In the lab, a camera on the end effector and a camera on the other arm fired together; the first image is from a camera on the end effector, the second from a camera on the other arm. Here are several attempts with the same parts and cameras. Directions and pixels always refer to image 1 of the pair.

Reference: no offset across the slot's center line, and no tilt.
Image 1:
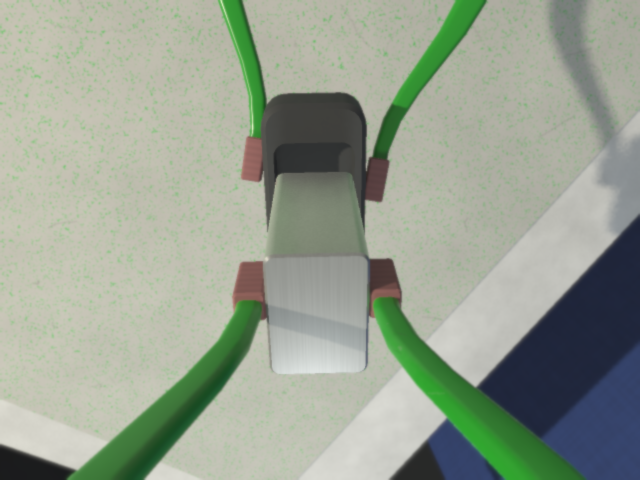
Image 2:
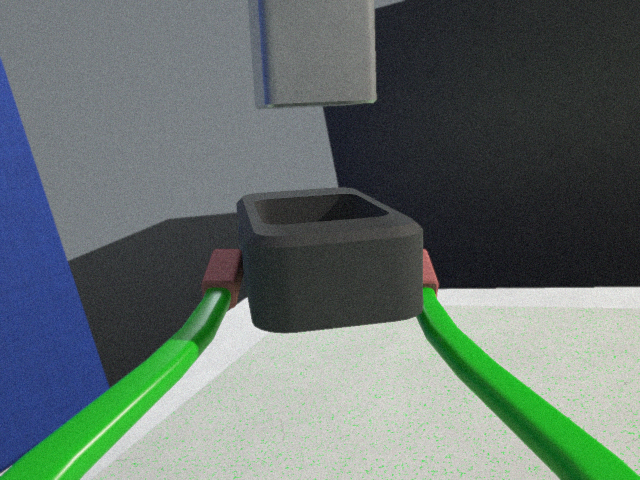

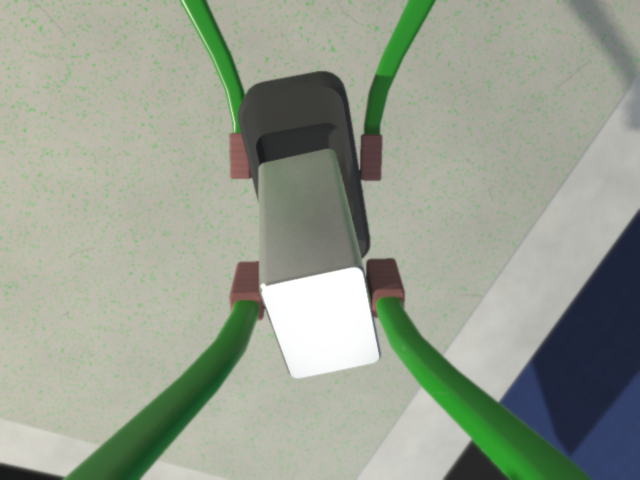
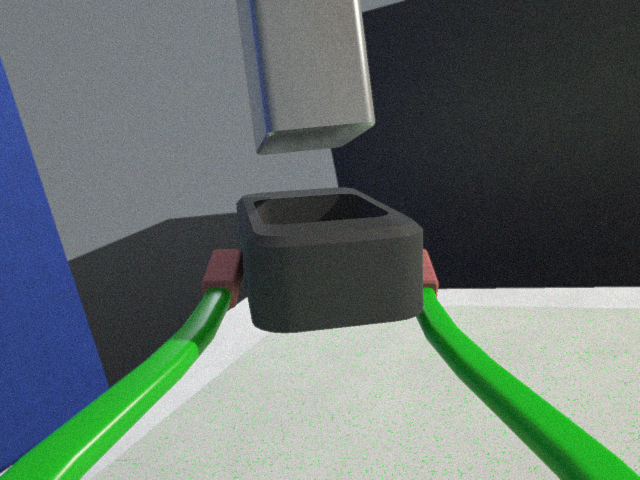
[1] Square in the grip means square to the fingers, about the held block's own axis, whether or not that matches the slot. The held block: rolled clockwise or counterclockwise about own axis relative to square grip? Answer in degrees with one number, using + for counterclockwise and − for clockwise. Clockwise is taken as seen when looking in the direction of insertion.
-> 11
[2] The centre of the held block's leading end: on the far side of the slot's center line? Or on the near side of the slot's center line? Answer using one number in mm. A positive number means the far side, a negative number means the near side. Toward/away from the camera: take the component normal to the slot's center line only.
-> 0.4
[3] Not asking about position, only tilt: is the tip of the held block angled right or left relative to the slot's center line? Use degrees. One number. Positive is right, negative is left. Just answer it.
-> -5

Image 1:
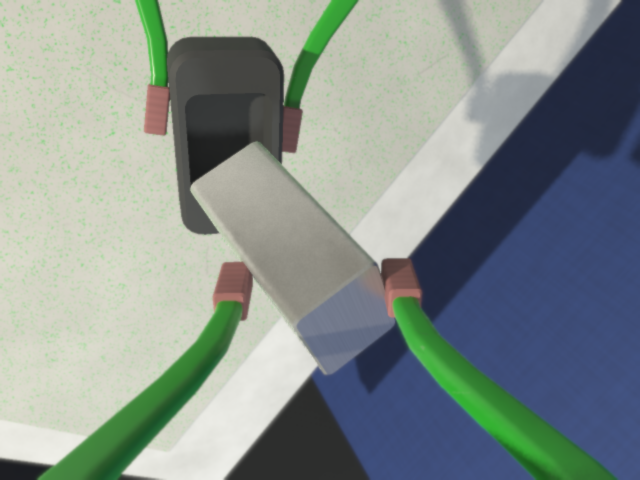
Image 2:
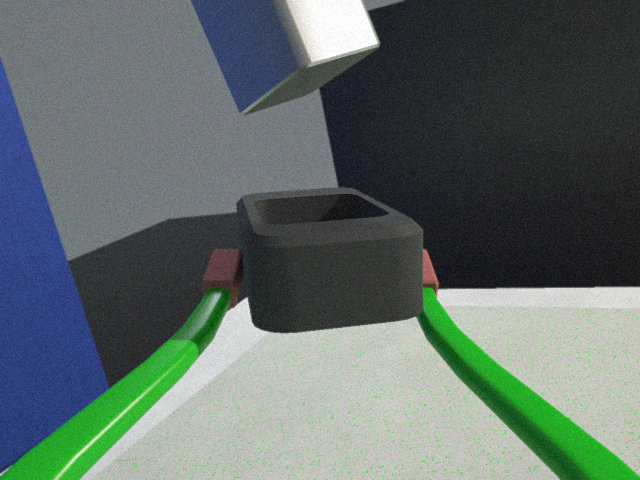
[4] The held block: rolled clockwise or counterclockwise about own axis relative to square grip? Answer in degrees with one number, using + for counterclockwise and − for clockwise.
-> 16
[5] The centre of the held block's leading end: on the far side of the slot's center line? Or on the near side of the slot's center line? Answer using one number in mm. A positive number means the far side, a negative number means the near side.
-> 2.8
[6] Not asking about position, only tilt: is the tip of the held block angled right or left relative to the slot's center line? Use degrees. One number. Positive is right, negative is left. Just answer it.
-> -16

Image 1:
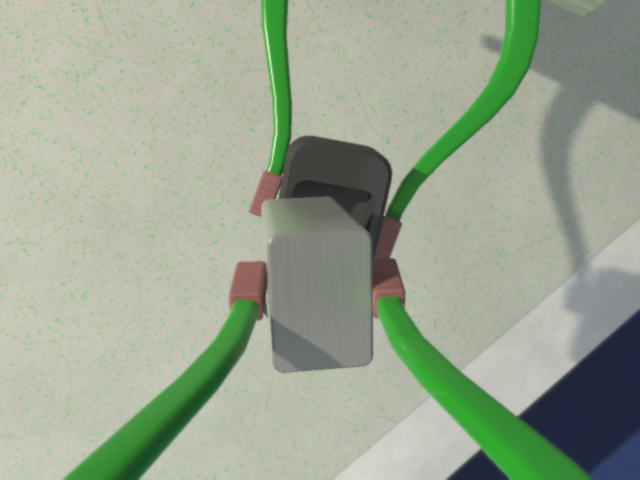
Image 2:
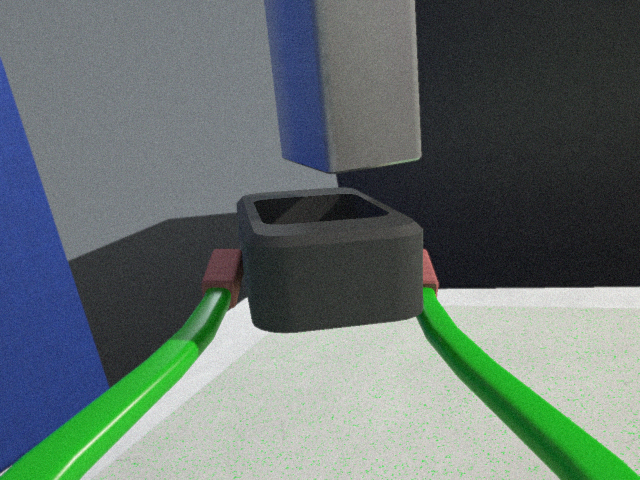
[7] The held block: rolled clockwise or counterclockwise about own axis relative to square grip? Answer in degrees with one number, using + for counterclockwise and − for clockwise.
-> 0
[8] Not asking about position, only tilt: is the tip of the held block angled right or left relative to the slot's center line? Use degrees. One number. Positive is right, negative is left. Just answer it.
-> -5
